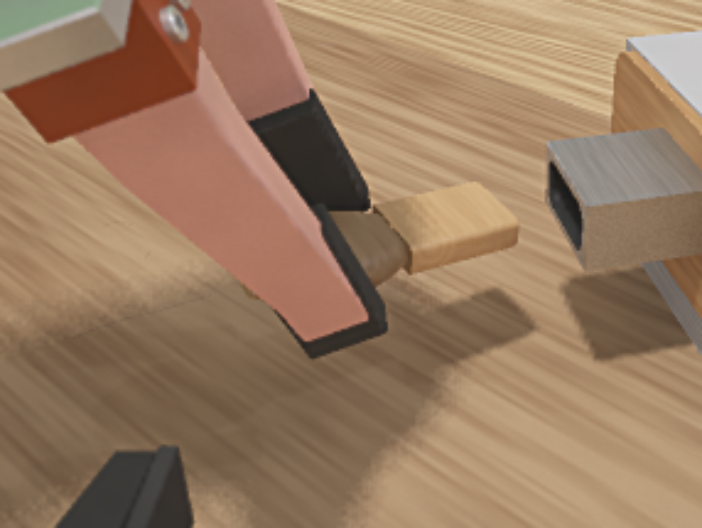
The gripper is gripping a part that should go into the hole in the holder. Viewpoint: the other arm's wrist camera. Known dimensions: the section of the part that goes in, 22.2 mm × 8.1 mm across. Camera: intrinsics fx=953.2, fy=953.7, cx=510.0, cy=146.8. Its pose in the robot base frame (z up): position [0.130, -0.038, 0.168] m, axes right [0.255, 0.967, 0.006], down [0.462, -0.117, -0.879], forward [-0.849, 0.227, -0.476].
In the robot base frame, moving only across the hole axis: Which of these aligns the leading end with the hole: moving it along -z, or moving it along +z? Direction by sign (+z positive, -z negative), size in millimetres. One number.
6
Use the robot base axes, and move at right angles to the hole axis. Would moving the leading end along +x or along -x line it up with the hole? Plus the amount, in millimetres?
9 mm +x
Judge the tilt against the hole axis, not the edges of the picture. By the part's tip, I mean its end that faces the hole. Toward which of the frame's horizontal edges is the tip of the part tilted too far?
Toward the top edge
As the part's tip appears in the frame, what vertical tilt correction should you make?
Tip tilted down
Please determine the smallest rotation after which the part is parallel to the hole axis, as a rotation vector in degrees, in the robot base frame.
[4, 0, -17]
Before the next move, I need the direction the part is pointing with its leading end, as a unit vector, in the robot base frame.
[-0.29, 0.95, -0.08]
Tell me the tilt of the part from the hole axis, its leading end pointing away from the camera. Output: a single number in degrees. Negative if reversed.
17
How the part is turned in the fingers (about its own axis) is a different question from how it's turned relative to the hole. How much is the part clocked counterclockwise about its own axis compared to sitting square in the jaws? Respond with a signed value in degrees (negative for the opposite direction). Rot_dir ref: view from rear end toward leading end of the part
12
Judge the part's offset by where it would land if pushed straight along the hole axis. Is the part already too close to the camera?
No
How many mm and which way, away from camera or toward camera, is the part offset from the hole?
11 mm away from the camera.
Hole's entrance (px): [564, 204]
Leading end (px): [496, 212]
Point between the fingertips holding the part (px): [341, 266]
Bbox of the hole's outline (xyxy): [549, 165, 581, 245]
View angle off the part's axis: 62°
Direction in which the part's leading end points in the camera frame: [0.85, -0.18, 0.50]
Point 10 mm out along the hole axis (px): [525, 209]
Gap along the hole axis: 15 mm
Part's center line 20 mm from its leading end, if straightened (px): [418, 223]
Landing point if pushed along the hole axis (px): [552, 205]
